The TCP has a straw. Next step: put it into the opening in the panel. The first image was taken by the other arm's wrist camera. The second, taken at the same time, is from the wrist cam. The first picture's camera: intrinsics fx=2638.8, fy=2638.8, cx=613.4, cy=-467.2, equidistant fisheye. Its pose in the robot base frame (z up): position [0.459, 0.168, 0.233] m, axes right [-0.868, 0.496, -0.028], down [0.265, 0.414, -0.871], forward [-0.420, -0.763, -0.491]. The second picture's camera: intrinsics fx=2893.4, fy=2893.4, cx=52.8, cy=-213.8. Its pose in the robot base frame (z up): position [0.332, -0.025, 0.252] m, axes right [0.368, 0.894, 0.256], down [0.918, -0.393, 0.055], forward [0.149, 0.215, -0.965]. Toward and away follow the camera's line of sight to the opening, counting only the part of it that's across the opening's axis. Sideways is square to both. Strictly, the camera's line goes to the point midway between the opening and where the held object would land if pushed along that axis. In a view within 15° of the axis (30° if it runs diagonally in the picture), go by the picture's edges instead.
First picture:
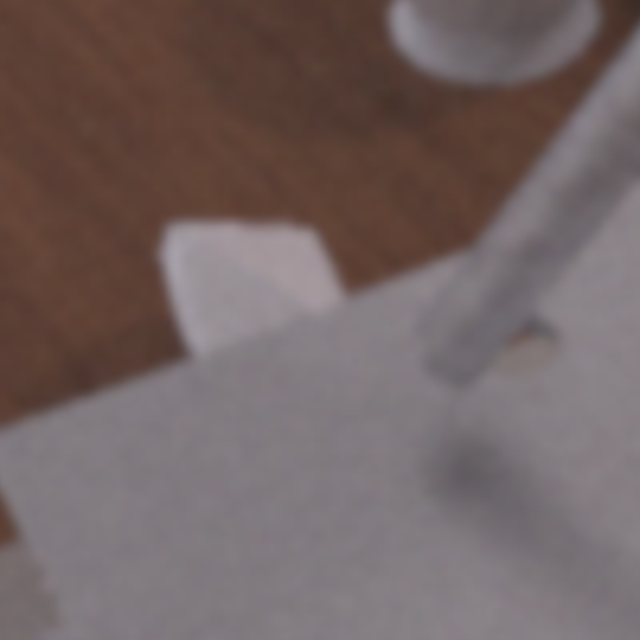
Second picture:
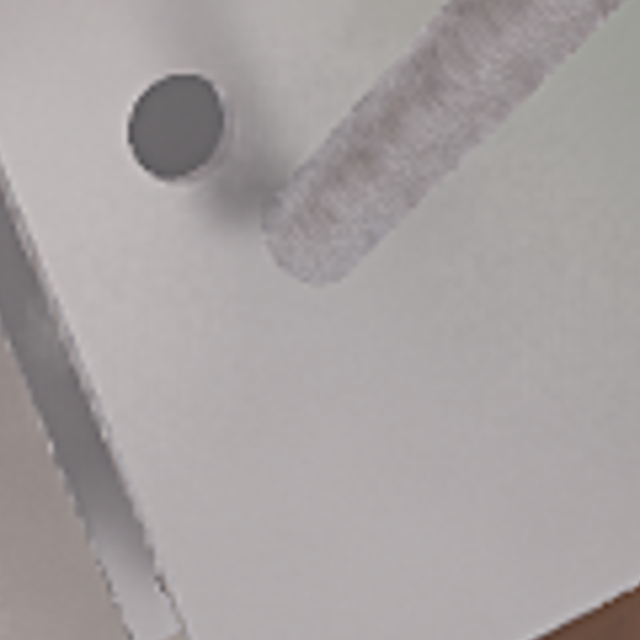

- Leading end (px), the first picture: (446, 352)
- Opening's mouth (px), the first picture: (516, 344)
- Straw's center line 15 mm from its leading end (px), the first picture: (530, 245)
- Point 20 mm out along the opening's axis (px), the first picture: (504, 186)
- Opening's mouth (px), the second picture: (181, 129)
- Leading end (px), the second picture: (312, 234)
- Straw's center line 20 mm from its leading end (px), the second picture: (416, 124)
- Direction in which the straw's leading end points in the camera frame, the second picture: [-0.26, 0.48, 0.84]
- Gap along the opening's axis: 7.6 mm
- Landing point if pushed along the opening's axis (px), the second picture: (276, 212)
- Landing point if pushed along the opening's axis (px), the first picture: (452, 409)
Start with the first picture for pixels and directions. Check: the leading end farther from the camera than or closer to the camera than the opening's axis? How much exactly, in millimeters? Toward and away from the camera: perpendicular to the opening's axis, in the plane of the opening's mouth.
7.4 mm closer
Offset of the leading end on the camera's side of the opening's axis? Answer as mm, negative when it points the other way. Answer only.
+7.4
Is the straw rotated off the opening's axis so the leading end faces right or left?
Left
